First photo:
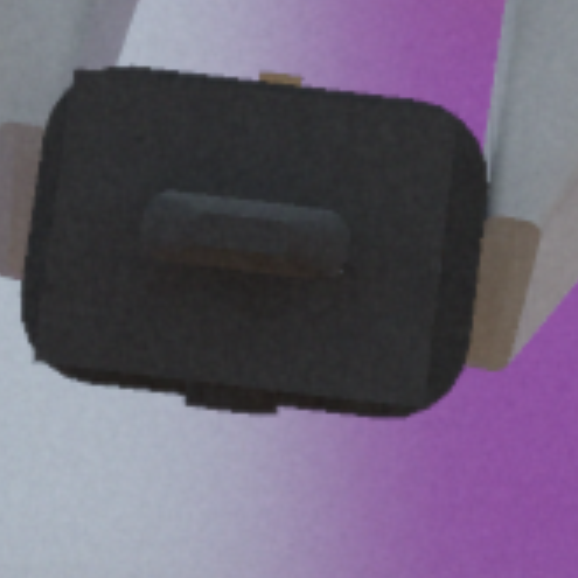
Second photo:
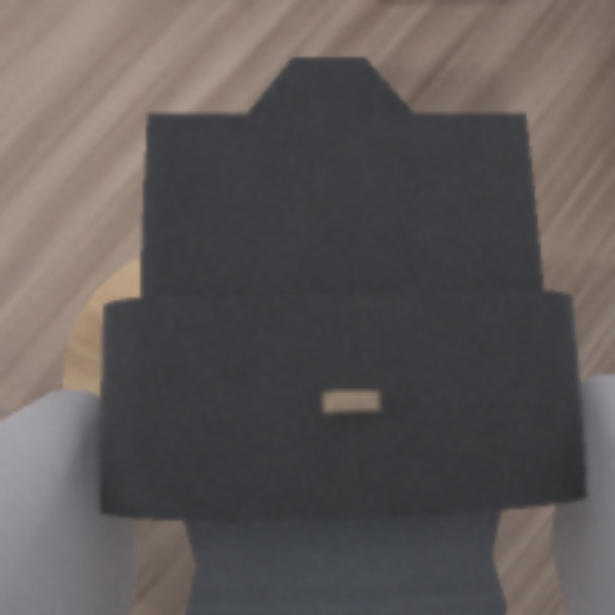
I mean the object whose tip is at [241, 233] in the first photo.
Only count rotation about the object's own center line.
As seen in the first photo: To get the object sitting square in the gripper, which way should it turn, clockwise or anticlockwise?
Clockwise
